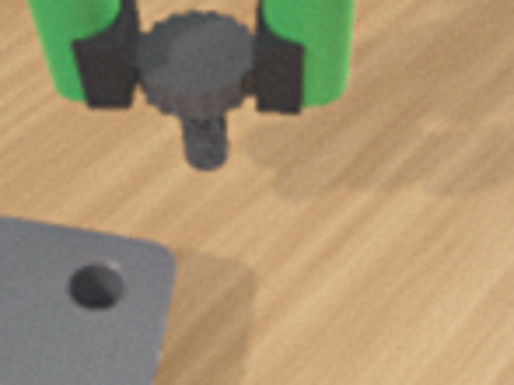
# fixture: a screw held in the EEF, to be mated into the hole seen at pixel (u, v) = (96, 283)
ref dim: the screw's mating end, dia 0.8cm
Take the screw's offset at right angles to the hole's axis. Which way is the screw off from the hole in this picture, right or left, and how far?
Right, 15.6 mm
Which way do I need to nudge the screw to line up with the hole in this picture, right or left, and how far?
Left, 15.6 mm
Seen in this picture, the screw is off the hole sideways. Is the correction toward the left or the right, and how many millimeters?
Toward the left, 15.6 mm
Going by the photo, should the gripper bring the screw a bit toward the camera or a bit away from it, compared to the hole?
A bit toward the camera, 29.4 mm.
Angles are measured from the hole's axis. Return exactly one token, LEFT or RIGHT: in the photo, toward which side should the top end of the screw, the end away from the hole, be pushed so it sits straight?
RIGHT
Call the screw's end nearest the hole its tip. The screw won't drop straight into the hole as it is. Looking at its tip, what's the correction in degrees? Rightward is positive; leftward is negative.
-11°
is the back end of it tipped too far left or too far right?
left
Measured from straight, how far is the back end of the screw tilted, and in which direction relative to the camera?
7°, toward the camera
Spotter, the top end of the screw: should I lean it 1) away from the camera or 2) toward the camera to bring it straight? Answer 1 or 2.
1
